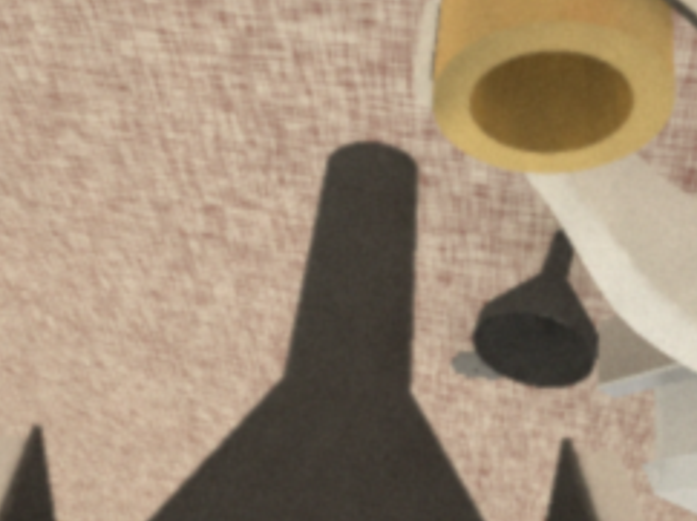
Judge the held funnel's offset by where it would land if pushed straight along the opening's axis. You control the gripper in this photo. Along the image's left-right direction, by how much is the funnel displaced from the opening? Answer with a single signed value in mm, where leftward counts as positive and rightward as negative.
+18 mm

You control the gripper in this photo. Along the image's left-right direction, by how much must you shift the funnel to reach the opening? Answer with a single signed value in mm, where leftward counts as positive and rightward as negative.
-18 mm

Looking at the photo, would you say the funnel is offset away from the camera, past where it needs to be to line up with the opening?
Yes

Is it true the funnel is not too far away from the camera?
No
